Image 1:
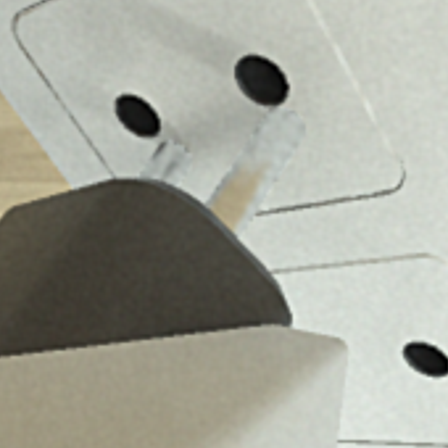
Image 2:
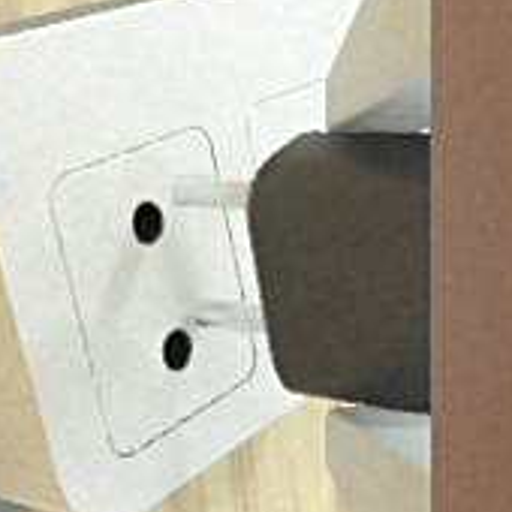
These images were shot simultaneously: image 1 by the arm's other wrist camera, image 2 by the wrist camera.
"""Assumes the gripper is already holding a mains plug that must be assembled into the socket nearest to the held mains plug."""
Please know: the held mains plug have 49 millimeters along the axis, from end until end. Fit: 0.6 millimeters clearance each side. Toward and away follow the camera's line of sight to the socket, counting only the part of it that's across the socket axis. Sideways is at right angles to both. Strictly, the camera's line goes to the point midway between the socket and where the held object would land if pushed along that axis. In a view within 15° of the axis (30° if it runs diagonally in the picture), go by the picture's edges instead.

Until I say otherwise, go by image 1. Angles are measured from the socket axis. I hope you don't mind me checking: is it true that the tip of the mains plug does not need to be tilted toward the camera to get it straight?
Yes
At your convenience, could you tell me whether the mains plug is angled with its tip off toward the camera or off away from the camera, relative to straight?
Toward
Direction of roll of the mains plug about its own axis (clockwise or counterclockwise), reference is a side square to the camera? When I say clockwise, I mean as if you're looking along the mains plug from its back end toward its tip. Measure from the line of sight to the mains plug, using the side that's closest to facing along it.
clockwise
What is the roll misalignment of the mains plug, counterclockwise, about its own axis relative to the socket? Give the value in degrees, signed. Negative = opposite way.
6
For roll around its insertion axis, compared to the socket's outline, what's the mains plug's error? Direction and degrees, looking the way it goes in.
Counterclockwise 6°
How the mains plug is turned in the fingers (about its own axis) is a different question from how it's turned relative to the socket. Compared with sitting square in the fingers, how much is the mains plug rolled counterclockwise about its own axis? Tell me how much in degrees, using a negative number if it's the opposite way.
26
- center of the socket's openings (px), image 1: (195, 99)
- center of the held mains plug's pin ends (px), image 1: (229, 137)
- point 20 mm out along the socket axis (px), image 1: (91, 217)
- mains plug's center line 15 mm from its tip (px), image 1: (156, 244)
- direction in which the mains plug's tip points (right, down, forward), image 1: [0.46, -0.75, 0.48]
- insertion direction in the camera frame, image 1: [0.45, -0.65, 0.61]
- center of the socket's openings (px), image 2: (163, 287)
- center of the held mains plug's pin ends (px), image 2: (189, 252)
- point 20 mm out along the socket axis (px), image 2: (273, 293)
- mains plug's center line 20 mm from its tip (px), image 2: (315, 264)
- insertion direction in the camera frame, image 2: [-0.74, -0.03, 0.68]
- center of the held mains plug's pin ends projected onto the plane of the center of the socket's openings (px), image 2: (176, 252)
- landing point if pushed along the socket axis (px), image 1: (240, 123)
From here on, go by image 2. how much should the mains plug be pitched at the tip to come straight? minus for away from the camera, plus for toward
-9°
